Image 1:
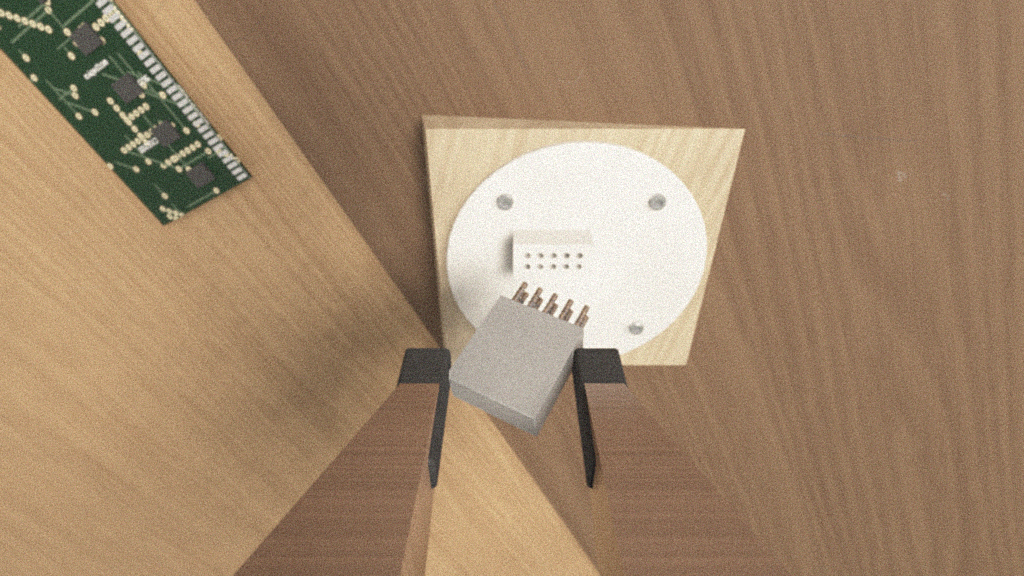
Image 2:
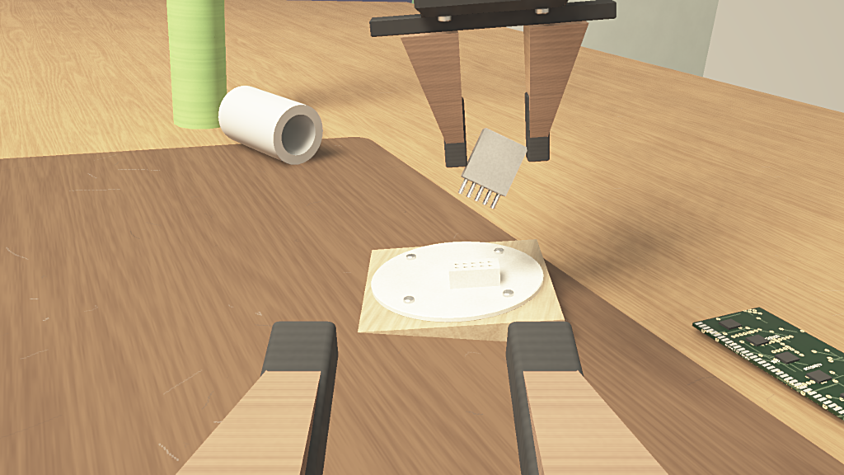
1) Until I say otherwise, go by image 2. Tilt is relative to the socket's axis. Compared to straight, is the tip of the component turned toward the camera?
Yes
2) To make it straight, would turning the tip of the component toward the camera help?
No
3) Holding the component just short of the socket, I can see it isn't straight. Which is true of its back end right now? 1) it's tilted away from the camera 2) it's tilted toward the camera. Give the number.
1
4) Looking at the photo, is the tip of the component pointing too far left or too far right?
It's pointing too far left.
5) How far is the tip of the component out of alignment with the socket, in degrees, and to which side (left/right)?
28 degrees, left
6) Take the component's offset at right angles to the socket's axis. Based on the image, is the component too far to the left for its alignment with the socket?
No
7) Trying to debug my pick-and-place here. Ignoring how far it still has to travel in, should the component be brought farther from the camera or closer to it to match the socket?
Farther
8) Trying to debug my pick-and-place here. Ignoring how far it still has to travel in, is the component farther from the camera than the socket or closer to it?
Closer
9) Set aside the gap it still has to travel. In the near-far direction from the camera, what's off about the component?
It's too near the camera.
